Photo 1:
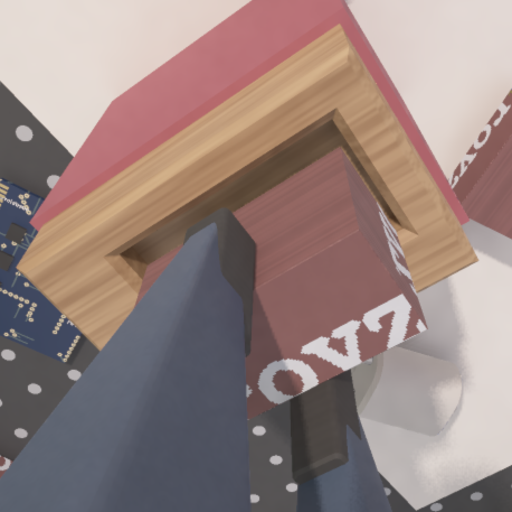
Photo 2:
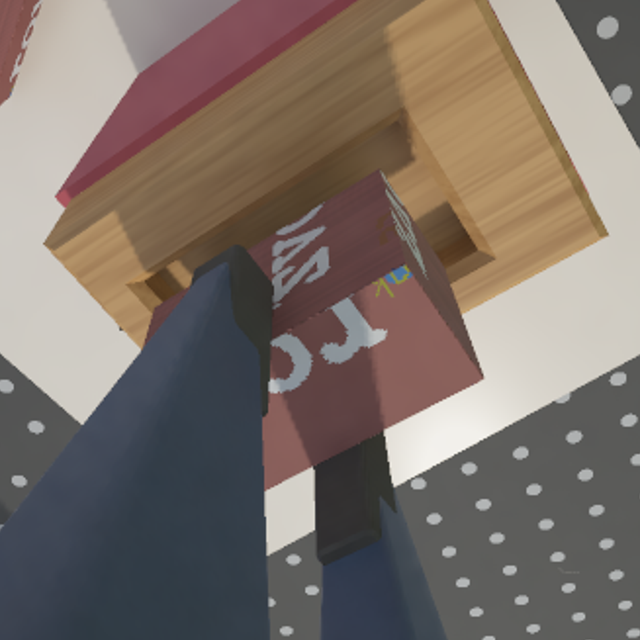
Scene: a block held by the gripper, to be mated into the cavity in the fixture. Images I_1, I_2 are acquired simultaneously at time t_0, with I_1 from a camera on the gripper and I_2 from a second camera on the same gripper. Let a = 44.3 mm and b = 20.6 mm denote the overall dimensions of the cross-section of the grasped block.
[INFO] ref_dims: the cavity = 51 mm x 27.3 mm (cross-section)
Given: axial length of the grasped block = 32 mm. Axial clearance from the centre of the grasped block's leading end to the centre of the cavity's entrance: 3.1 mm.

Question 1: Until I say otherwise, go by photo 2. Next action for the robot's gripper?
It's lined up and straight, so slide it straight in.
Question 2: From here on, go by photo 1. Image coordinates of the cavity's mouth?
[259, 246]
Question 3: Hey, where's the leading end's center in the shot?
[269, 248]
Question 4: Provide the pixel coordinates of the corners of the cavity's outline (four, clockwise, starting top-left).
[117, 259], [332, 122], [405, 233], [198, 348]
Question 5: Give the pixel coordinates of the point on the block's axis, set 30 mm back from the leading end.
[268, 343]
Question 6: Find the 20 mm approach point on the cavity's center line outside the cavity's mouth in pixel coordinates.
[257, 303]
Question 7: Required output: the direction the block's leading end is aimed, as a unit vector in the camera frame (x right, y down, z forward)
[0.00, -0.50, 0.87]
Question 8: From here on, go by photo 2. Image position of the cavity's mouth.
[309, 271]
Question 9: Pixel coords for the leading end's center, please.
[297, 287]
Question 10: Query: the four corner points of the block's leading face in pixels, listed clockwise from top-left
[154, 307], [379, 167], [443, 266], [227, 388]
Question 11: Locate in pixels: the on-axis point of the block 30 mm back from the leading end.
[298, 396]
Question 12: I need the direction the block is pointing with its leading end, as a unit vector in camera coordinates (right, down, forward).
[0.00, -0.50, 0.87]
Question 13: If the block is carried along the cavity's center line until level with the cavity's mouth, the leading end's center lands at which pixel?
[297, 278]
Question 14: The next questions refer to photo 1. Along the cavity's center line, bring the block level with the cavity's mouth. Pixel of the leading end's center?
[269, 240]
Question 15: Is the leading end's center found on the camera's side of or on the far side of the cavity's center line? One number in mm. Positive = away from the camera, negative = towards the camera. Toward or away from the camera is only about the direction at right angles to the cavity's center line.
-1.4
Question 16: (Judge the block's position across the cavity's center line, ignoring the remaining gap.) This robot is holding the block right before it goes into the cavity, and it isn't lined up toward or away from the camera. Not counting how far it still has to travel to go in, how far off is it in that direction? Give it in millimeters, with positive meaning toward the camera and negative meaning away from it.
+1.4 mm
